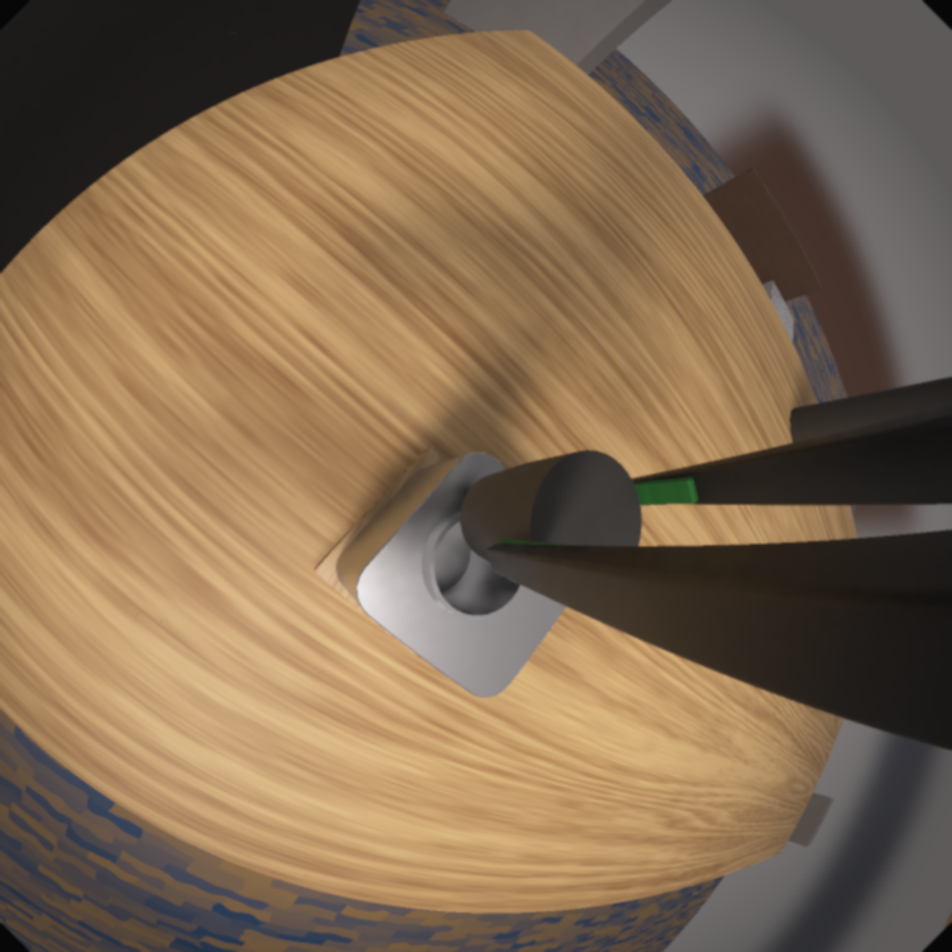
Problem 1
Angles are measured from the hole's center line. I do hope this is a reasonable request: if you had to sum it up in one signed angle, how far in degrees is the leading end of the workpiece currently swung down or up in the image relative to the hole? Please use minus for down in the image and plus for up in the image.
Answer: +2°
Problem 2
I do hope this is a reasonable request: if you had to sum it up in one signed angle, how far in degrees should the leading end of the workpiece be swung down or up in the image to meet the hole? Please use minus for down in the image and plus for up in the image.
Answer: -2°
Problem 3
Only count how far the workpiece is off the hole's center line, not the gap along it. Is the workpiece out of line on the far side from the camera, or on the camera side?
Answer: On the far side from the camera, 1.2 mm.
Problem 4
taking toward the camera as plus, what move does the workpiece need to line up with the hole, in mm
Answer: +1.2 mm
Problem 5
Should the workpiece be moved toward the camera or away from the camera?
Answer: toward the camera
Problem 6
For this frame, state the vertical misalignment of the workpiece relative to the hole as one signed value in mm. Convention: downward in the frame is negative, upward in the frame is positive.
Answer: +14.2 mm
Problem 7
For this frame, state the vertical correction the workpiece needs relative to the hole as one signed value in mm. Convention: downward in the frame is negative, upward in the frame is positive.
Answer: -14.2 mm
